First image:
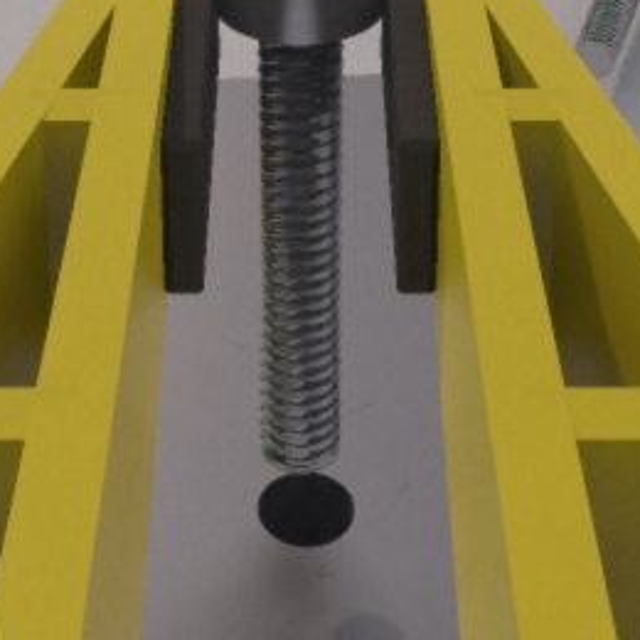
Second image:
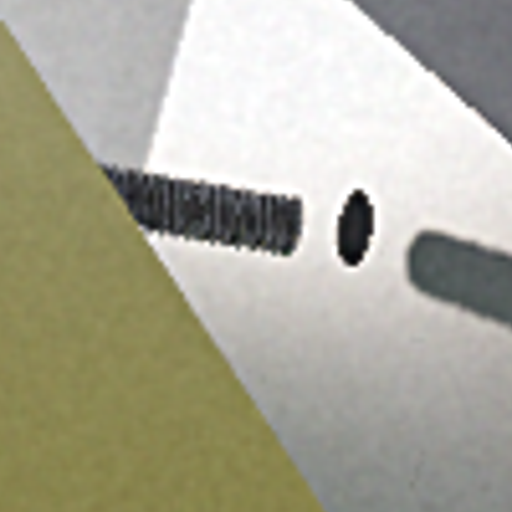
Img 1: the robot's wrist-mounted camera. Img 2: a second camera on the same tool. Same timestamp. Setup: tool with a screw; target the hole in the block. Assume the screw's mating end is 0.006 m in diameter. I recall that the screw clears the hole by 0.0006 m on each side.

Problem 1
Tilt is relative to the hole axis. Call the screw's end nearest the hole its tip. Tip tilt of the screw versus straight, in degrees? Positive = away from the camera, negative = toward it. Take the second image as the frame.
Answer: -8°

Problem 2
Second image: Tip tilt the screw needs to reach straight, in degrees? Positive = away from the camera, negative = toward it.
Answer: +8°

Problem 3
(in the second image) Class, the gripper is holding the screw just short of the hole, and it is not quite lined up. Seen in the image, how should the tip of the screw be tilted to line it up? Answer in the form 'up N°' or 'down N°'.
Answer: up 2°

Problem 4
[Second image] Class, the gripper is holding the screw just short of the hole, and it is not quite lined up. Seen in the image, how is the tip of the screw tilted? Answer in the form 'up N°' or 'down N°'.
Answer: down 2°

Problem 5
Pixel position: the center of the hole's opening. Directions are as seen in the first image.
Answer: [306, 508]

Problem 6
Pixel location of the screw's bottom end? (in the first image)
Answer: [300, 450]

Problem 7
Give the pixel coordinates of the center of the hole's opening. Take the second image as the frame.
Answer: [354, 228]

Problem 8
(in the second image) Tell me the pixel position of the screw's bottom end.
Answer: [294, 226]

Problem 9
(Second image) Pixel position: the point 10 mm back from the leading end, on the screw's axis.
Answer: [190, 209]

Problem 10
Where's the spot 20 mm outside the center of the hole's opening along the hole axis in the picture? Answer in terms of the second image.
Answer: [156, 203]

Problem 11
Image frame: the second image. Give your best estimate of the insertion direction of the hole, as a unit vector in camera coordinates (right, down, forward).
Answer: [0.96, 0.15, 0.22]

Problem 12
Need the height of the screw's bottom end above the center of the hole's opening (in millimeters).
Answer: 6.1

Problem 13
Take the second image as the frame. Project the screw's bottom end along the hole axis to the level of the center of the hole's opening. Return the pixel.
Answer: [352, 233]

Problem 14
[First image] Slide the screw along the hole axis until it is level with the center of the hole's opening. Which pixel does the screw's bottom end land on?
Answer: [297, 508]
